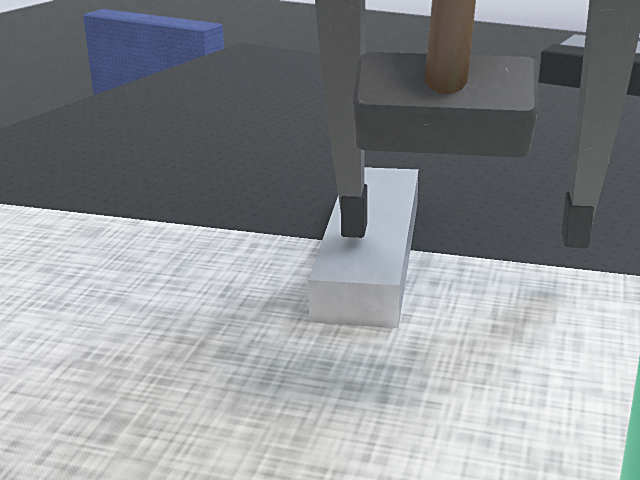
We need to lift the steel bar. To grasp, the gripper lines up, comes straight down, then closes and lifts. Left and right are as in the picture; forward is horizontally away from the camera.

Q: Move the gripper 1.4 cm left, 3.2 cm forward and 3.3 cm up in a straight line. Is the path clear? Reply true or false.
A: true
